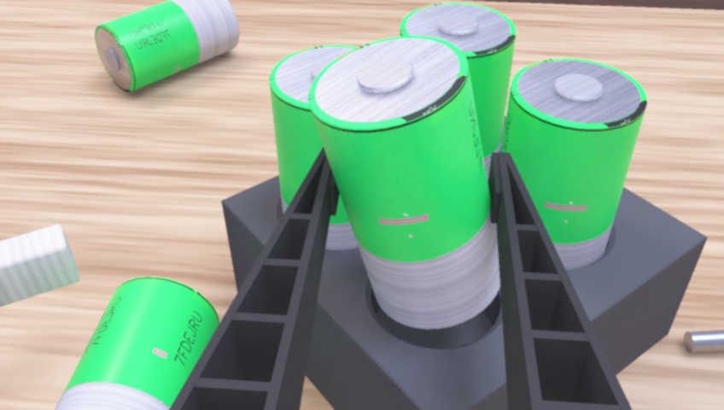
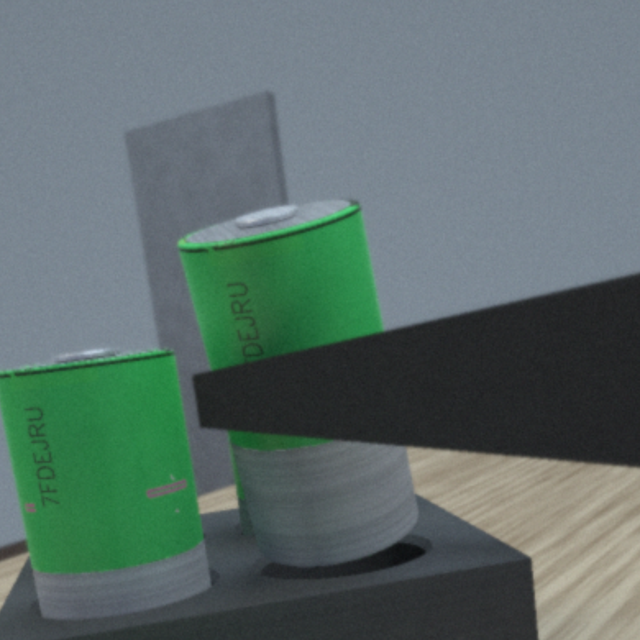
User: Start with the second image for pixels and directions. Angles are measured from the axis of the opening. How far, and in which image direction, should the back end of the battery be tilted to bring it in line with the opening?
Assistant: 5° to the right
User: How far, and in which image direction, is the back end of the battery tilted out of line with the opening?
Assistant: 5° to the left
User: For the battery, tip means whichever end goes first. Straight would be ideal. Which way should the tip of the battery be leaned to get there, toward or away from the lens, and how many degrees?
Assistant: Toward the lens, 12°
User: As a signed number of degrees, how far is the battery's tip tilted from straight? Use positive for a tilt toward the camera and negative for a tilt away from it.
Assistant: -12°
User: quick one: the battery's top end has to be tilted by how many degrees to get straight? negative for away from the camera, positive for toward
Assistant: -12°
